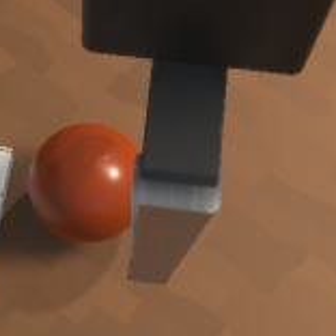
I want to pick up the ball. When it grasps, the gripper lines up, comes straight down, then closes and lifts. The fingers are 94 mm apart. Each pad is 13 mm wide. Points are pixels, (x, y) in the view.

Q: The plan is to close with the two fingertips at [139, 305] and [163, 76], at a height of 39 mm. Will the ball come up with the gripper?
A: No
